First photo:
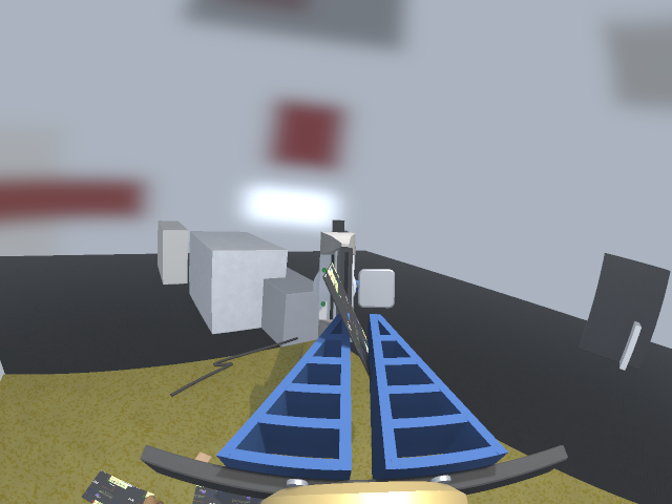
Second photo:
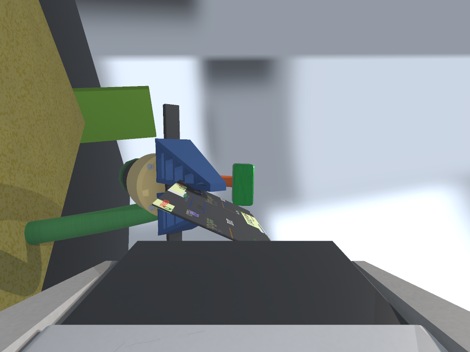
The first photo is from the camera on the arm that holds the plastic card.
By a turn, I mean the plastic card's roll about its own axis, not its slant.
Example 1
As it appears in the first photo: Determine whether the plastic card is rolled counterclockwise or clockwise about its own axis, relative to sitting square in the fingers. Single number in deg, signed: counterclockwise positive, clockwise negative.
26
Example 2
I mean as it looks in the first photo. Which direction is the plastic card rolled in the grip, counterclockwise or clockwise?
counterclockwise
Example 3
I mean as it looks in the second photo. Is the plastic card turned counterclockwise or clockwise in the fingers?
clockwise
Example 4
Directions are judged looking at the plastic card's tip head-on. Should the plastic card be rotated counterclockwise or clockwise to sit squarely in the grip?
counterclockwise
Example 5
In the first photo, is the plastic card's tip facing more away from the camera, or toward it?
away
